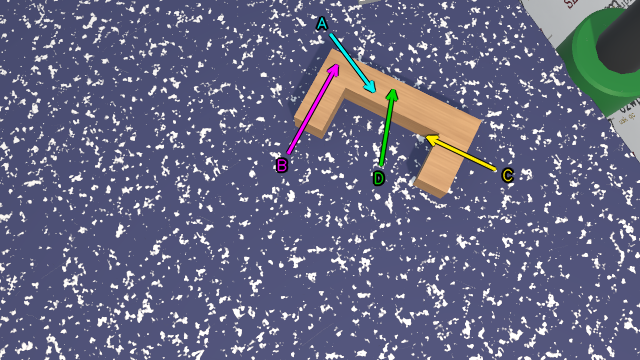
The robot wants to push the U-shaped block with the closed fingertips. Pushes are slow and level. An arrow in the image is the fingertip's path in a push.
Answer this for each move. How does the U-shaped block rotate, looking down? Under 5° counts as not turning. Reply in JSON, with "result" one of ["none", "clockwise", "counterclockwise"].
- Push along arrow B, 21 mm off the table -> {"result": "clockwise"}
